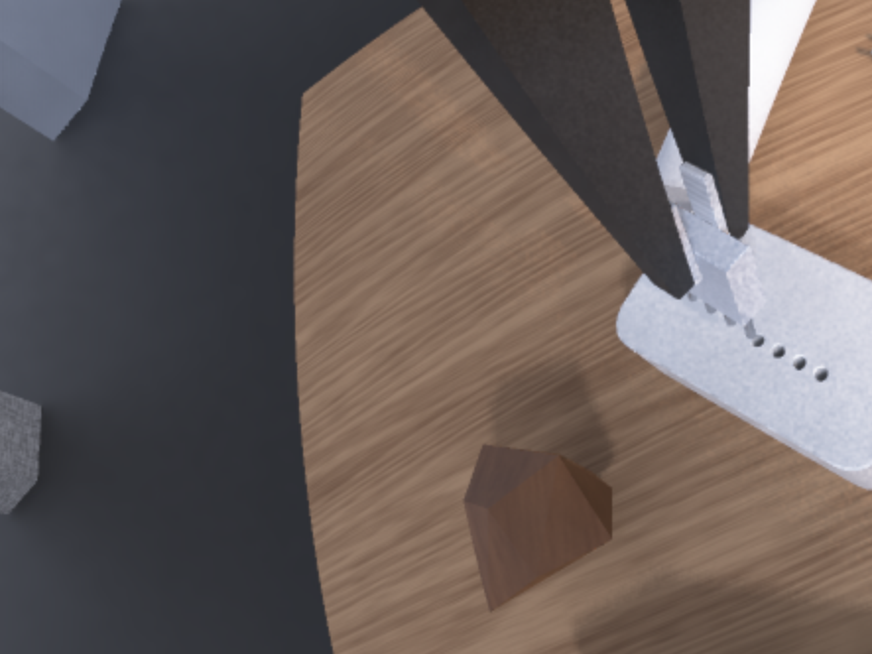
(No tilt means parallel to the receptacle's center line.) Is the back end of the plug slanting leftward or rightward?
It slants rightward.

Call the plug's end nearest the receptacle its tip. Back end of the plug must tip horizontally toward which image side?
Left

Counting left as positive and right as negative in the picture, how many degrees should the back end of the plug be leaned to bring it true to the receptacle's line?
8°

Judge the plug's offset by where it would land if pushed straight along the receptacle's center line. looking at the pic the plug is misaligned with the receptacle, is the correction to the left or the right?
to the right

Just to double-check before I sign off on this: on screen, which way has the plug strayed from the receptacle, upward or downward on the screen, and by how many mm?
Upward, 6.3 mm

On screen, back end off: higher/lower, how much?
Higher, 11°

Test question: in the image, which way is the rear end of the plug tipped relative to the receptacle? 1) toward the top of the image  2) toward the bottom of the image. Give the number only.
1

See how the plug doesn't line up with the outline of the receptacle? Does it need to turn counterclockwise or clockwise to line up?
counterclockwise
